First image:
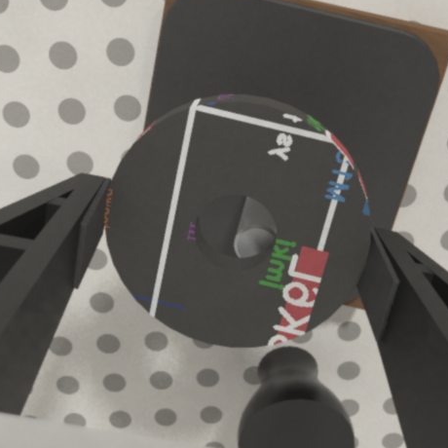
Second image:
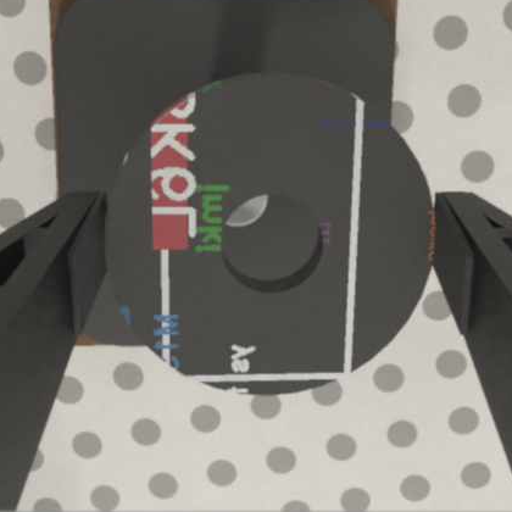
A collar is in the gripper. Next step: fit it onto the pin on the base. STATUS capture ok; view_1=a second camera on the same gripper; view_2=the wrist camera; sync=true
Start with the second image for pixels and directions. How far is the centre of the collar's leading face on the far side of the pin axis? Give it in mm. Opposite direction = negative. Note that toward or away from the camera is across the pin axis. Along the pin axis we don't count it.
+6.2

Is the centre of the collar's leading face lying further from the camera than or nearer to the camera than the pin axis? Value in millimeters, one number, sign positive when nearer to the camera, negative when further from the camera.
-6.2

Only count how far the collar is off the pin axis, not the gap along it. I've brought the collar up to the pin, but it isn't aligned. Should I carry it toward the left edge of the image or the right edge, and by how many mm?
The left edge, 2.7 mm

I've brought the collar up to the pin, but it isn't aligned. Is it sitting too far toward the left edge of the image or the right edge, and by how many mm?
The right edge, 2.7 mm

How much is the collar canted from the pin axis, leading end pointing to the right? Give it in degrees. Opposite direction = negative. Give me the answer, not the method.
+1.1

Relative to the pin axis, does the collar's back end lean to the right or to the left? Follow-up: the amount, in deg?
Left, 1.1°
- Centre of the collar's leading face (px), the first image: (238, 221)
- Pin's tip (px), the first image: (257, 246)
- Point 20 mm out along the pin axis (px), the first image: (245, 298)
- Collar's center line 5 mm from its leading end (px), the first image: (235, 232)
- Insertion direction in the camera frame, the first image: [0.12, -0.42, 0.90]
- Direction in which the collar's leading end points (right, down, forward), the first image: [0.10, -0.40, 0.91]
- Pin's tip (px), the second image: (238, 198)
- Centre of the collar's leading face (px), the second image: (268, 233)
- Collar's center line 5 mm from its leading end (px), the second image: (272, 243)
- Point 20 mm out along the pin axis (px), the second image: (249, 234)
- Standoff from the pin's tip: 1.7 mm
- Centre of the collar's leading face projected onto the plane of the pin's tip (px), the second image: (267, 230)
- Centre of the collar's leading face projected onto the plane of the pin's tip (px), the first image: (239, 218)

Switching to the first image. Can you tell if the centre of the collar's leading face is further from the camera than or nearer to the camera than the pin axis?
Nearer

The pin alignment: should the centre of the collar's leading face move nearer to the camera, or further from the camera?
Further

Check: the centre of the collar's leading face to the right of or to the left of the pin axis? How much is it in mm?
Left, 4.5 mm

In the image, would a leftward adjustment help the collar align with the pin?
No
